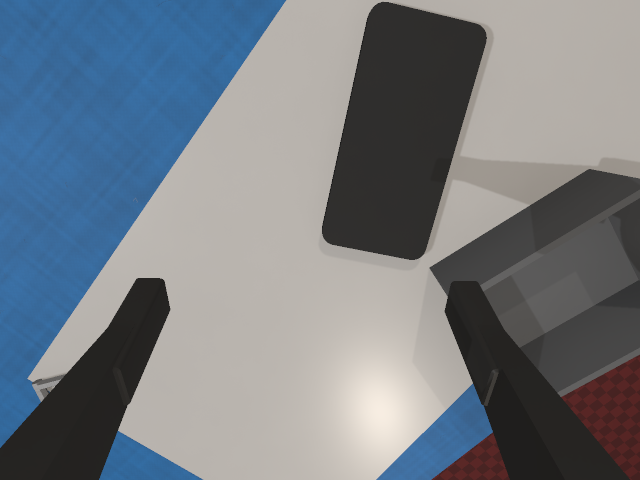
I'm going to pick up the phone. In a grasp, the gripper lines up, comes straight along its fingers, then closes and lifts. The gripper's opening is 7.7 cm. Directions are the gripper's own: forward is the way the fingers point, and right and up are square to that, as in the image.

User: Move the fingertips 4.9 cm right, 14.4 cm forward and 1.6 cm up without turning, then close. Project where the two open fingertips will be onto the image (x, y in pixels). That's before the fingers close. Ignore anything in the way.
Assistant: (330, 106) and (470, 109)

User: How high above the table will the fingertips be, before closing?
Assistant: 1.2 cm

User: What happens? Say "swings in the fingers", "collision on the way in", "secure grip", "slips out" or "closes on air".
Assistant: closes on air
